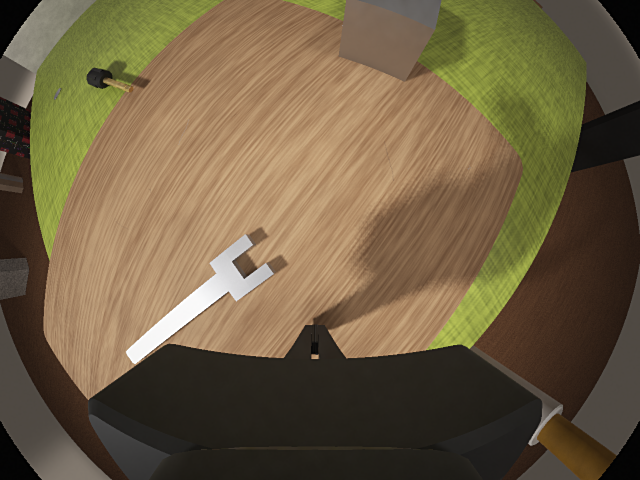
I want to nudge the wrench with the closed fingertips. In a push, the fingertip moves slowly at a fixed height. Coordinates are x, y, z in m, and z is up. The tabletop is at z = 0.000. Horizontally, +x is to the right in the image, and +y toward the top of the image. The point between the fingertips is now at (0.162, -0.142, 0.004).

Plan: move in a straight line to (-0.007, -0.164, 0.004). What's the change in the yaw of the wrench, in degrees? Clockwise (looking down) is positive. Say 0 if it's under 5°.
14
